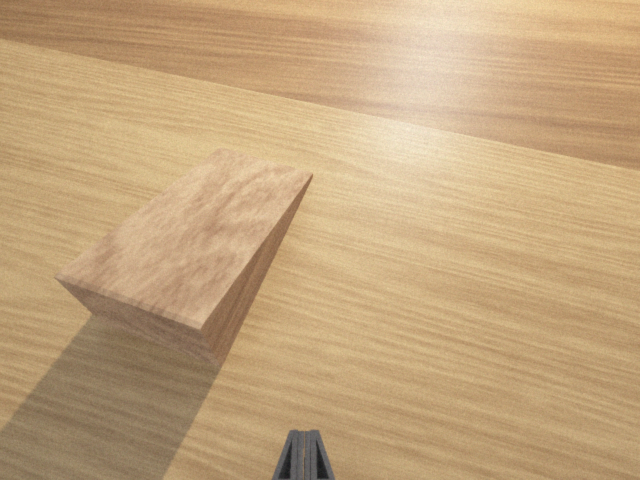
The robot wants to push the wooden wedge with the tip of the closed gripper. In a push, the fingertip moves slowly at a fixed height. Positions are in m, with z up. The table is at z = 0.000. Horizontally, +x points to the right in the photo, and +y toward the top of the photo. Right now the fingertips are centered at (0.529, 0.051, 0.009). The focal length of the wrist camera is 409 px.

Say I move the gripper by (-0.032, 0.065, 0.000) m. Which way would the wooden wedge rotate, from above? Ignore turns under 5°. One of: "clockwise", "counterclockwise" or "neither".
neither

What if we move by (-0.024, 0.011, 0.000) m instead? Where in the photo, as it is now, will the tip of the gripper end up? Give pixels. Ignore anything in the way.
(230, 409)
